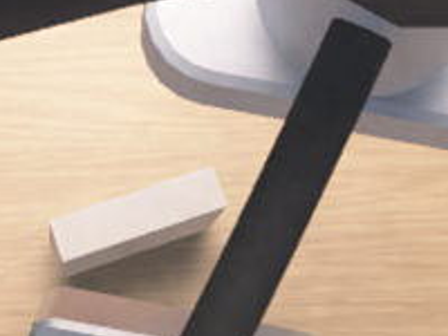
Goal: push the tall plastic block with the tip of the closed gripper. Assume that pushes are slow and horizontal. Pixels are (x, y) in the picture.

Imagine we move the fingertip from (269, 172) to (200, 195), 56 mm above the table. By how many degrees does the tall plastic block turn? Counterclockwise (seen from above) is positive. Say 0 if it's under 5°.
0
